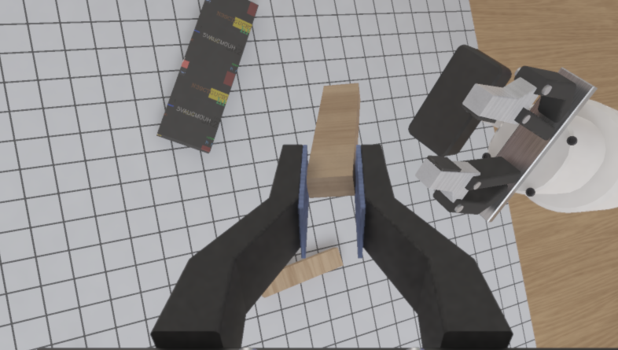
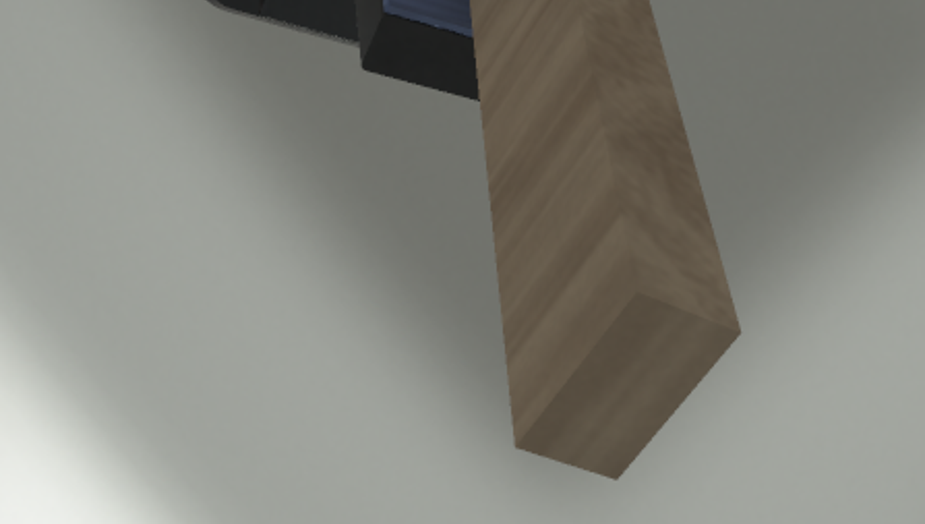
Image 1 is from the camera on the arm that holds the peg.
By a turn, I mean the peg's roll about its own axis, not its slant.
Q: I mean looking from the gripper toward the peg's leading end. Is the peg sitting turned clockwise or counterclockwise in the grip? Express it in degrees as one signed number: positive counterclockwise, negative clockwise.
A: +8
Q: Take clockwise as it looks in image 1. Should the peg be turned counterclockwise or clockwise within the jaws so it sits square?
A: Clockwise
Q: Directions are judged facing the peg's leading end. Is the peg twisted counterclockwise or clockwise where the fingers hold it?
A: Clockwise
